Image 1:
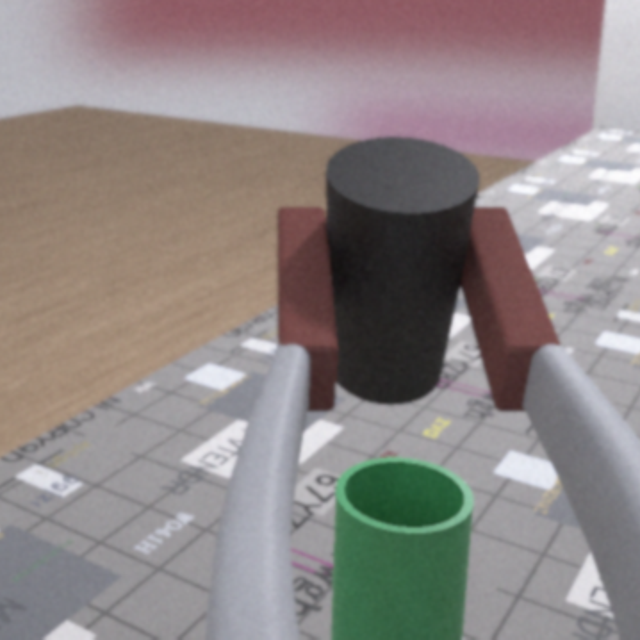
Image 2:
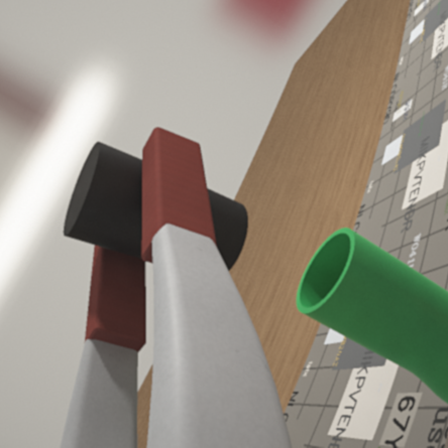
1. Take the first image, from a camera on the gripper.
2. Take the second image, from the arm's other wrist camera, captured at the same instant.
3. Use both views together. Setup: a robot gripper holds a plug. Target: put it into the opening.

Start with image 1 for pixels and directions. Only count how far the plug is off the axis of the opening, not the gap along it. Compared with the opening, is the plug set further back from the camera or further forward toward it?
Further forward

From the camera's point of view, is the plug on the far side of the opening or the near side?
The near side

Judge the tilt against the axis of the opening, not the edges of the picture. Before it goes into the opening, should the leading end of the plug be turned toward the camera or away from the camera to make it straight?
toward

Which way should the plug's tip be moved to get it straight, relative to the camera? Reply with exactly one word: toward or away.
toward

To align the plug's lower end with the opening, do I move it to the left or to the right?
Right

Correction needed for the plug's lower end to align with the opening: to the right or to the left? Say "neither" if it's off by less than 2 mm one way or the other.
Right

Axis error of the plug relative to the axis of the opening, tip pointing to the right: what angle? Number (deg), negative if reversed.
-2

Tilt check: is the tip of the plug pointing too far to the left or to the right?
left
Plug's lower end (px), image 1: [385, 365]
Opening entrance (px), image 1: [403, 492]
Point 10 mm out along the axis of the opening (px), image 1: [406, 448]
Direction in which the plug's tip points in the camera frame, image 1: [0.00, 0.84, 0.55]
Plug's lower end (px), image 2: [227, 239]
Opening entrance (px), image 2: [324, 269]
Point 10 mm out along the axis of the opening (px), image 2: [296, 253]
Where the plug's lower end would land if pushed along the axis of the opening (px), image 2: [312, 289]
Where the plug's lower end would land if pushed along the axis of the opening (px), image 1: [378, 501]
